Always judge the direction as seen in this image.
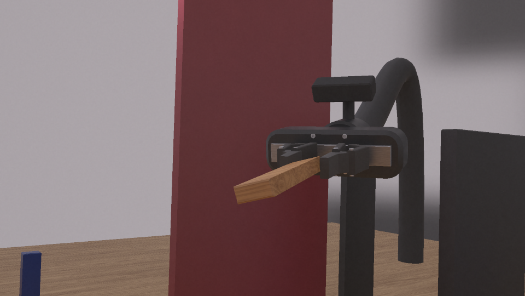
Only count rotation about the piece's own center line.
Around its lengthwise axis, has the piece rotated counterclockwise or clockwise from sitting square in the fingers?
Counterclockwise
